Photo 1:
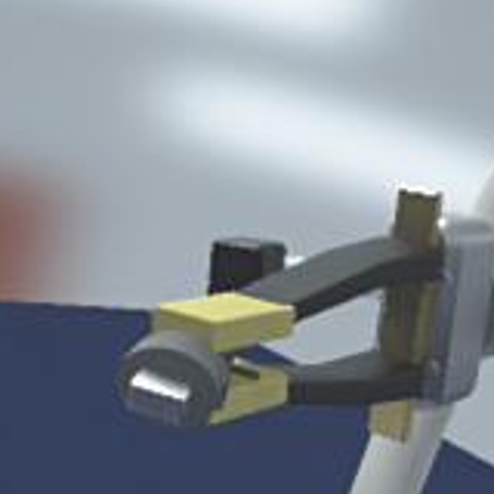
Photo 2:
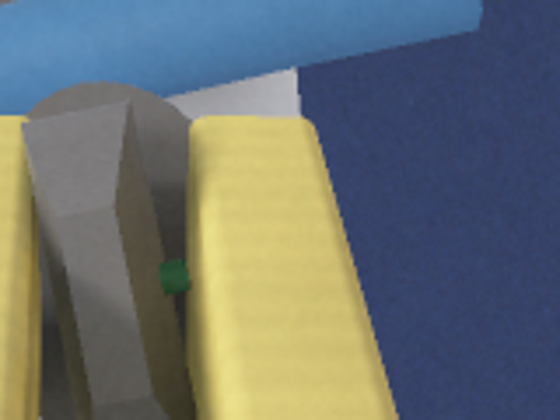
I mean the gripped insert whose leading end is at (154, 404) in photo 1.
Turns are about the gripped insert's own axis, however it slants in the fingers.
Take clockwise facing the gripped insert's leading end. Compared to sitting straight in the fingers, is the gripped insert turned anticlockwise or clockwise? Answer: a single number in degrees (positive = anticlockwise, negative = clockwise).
-12
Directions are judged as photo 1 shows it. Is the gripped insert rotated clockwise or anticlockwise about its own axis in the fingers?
Clockwise
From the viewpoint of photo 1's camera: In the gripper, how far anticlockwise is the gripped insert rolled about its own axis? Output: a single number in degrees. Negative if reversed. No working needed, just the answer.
-12
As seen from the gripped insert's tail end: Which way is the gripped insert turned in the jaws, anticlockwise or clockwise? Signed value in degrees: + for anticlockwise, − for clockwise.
12
